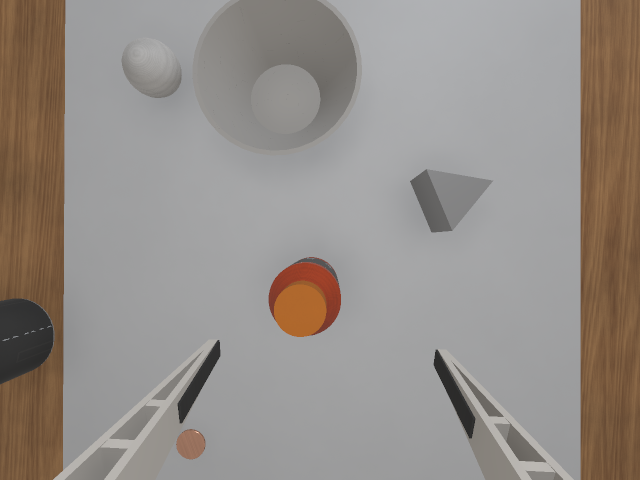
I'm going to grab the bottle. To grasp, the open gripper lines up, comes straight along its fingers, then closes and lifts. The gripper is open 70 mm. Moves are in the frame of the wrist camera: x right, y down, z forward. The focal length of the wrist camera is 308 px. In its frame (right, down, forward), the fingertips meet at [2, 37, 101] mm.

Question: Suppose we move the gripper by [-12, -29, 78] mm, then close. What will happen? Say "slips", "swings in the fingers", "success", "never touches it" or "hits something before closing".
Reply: never touches it
